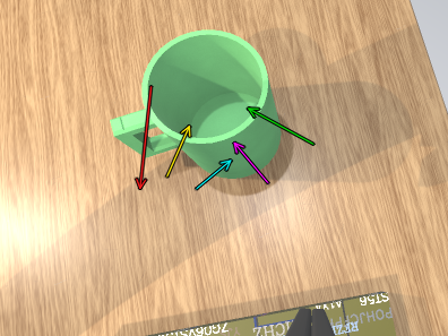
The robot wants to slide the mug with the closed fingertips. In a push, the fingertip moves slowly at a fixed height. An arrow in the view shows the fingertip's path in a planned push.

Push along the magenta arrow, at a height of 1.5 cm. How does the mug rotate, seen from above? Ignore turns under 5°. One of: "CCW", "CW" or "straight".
straight
